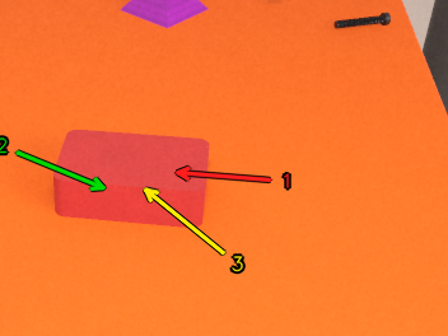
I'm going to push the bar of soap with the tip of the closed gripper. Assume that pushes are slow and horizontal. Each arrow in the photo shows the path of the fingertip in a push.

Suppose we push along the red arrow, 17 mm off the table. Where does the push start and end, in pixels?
From [269, 179] to [177, 172]

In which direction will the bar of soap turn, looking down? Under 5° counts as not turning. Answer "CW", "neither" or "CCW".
neither
